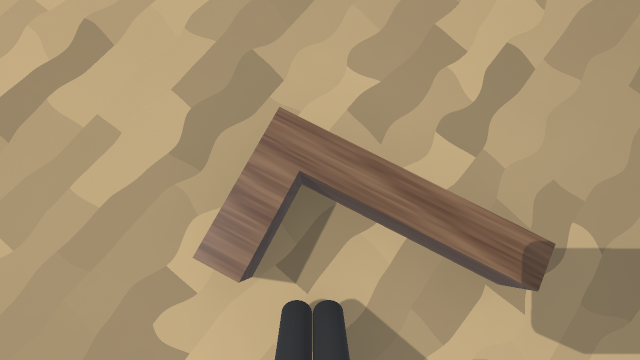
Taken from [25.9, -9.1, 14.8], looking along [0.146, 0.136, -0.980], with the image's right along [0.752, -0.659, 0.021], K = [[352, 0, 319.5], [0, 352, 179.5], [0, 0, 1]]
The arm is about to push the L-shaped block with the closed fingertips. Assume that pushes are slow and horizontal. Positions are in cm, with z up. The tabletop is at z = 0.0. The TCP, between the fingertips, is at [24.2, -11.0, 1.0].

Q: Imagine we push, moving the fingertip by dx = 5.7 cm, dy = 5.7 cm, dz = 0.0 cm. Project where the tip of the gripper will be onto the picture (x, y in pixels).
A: [326, 118]

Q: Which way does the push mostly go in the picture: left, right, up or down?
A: up

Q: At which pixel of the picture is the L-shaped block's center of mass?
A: [354, 204]

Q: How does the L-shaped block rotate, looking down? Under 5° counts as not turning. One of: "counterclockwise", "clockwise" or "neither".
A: clockwise

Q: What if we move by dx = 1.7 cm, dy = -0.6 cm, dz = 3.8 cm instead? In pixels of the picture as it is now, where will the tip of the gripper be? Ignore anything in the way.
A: [374, 327]

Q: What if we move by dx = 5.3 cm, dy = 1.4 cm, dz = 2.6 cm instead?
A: [405, 190]
